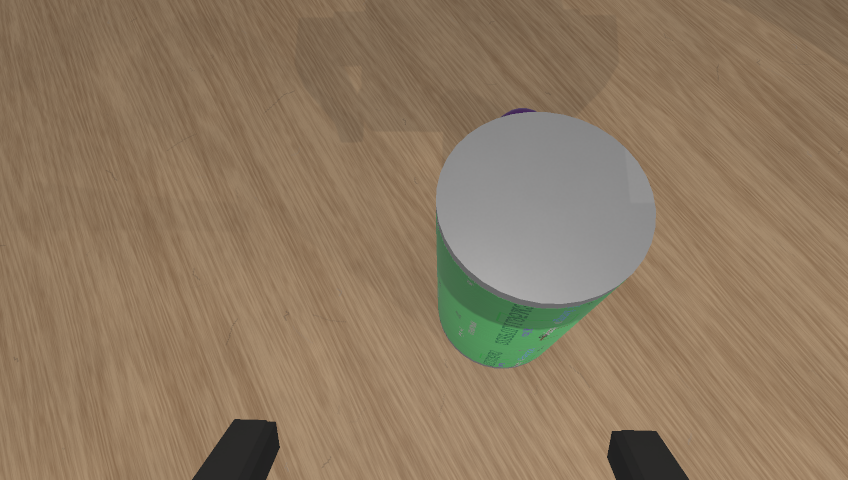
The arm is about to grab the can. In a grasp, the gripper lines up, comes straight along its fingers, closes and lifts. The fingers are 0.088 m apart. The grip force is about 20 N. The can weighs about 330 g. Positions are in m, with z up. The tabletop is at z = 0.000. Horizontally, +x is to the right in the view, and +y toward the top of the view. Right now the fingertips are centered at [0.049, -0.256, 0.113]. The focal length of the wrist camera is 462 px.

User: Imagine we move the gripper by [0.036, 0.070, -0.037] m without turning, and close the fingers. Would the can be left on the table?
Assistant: No.

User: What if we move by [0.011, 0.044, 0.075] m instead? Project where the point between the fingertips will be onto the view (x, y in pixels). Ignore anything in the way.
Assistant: [511, 125]

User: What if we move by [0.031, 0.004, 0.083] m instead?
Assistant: [739, 392]

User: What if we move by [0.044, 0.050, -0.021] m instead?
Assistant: [564, 283]

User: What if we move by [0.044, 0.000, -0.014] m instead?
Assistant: [591, 438]

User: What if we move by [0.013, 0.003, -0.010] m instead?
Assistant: [487, 426]

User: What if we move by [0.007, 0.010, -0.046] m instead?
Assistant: [458, 411]

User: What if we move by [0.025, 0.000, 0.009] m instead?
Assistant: [540, 438]
